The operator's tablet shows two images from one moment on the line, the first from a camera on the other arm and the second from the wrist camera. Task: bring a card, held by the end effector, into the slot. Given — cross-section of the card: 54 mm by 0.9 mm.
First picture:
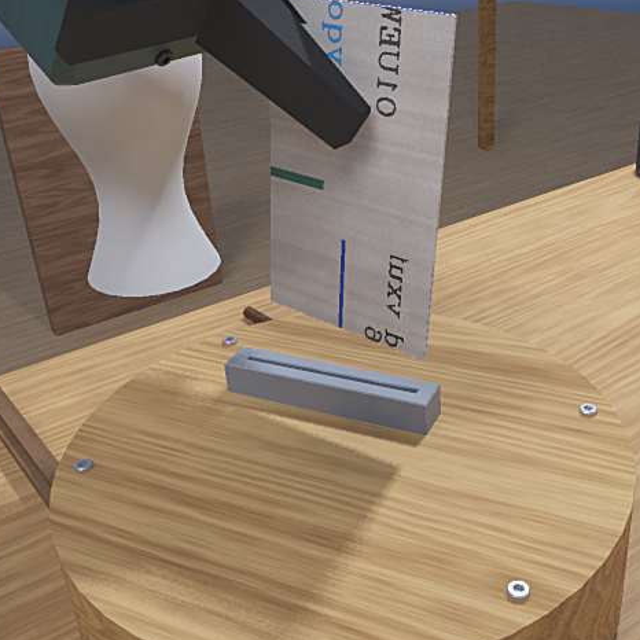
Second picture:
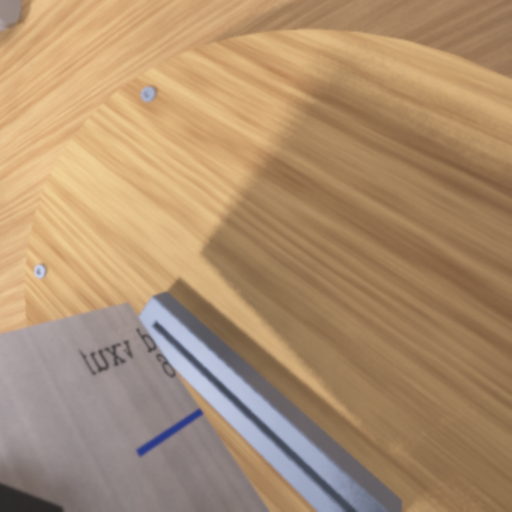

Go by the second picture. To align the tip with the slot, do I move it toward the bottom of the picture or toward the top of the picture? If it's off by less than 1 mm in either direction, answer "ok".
down
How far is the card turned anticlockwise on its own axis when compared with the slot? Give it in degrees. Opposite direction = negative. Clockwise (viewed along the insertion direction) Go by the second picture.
-12
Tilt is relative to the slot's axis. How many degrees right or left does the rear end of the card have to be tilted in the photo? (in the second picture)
6° right.
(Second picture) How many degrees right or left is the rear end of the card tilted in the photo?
6° left.
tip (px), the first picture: (343, 329)
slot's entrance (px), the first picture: (328, 373)
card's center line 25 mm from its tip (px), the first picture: (347, 245)
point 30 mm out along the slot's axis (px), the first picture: (320, 279)
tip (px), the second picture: (198, 407)
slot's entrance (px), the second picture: (242, 407)
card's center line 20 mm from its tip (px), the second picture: (151, 437)
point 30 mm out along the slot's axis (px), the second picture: (198, 457)
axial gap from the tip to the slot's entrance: 15.6 mm
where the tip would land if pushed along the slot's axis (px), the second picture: (220, 387)
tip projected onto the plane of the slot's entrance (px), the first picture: (347, 376)
